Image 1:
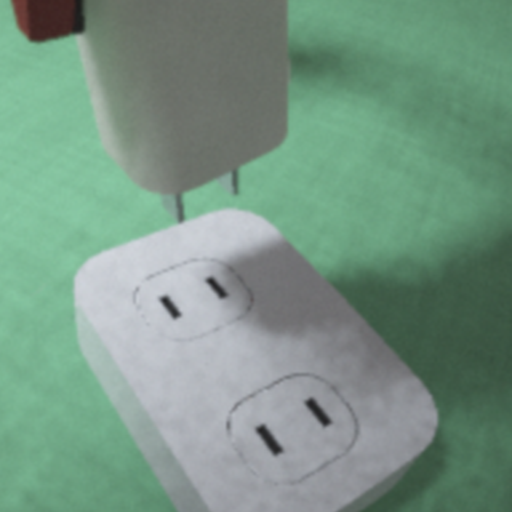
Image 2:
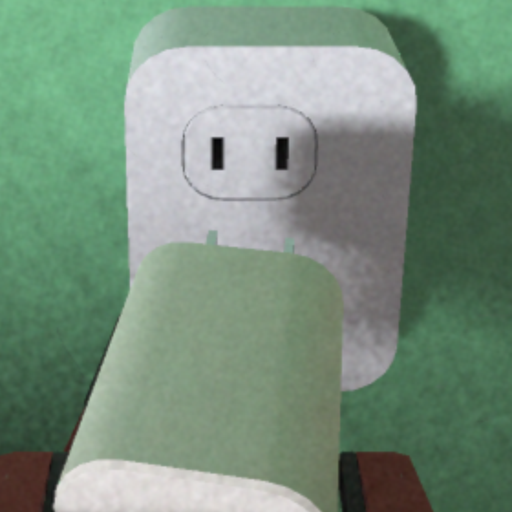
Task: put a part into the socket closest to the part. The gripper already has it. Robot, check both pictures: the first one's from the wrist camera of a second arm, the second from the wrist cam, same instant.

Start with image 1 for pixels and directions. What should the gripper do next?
Swing the part's tail end 8° right and 5° farther from the camera, pivoting on its leading end. Shift the part 1 mm right and 1 mm farther from the camera. Then guide it straight in.
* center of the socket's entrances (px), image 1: (193, 297)
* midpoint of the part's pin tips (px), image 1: (200, 201)
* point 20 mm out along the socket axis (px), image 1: (201, 233)
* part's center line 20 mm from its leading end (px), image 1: (192, 120)
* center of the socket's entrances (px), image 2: (249, 153)
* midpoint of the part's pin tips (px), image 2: (251, 249)
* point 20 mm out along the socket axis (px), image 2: (255, 214)
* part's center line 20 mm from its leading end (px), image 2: (235, 333)
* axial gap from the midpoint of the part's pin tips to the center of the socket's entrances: 29 mm
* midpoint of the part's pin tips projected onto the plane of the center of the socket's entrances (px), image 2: (244, 154)
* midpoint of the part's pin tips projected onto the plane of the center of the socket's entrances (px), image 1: (189, 298)
